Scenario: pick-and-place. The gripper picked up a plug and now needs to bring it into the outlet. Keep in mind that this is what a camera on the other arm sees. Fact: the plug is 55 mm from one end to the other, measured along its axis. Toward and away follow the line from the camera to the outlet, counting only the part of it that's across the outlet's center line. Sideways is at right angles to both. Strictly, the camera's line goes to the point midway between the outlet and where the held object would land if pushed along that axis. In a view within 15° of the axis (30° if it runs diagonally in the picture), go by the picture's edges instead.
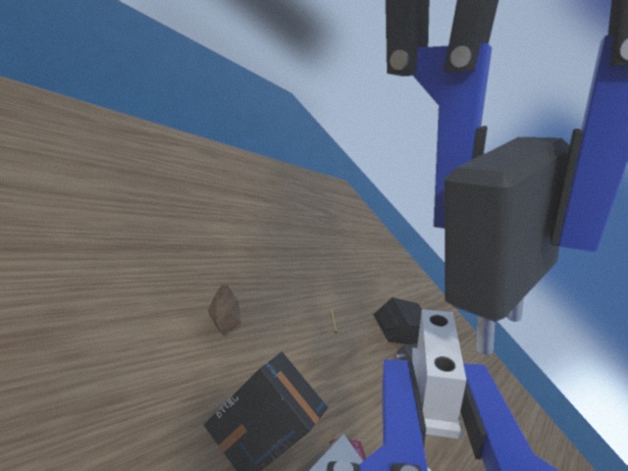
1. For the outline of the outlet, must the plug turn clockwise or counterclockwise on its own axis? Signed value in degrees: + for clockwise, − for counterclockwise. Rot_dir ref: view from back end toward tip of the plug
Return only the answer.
-36.6
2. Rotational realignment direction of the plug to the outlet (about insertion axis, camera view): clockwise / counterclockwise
counterclockwise
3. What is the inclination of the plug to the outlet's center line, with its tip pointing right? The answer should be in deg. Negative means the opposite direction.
7.0
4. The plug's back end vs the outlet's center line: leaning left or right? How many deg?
7.0° left
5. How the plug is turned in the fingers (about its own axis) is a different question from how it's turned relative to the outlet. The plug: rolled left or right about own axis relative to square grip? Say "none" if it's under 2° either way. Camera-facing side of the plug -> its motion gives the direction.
Left
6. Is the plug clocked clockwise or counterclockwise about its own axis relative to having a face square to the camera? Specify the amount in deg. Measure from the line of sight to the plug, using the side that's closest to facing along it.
22.3° clockwise
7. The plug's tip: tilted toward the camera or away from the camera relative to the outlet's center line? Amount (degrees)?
1.0° toward
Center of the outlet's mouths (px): [441, 340]
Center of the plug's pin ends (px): [499, 333]
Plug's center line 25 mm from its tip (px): [504, 259]
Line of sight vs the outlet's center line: 48.9°
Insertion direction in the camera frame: [0.04, 0.89, 0.46]
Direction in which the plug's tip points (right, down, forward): [0.14, 0.91, 0.39]
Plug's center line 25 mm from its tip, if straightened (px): [517, 262]
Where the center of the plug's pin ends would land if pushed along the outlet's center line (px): [497, 342]
